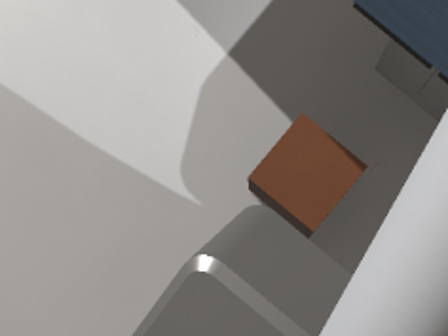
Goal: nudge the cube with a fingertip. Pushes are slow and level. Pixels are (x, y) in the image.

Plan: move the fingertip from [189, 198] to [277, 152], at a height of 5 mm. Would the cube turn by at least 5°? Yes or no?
Yes
